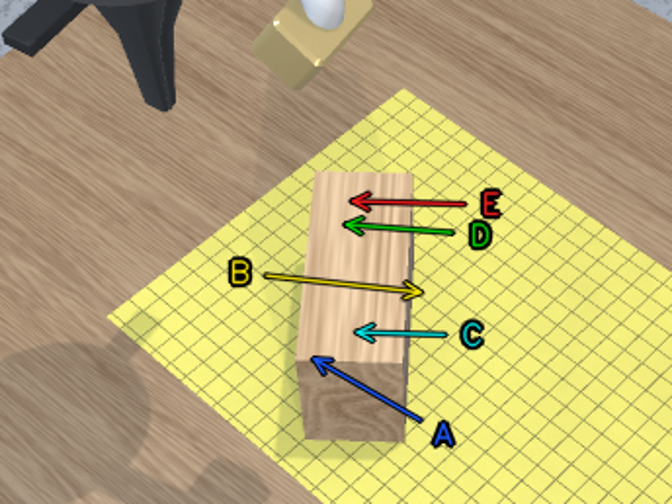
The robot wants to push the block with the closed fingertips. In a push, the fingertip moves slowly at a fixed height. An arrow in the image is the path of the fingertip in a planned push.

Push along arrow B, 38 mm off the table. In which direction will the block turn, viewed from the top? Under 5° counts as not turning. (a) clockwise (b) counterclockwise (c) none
a
